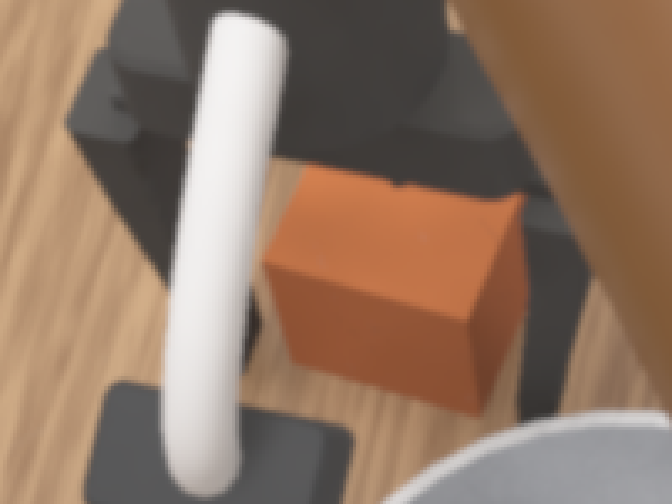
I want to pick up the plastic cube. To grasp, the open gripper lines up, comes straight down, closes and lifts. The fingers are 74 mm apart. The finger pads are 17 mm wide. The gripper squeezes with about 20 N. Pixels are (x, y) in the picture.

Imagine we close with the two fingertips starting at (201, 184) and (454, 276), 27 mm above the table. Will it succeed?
No.
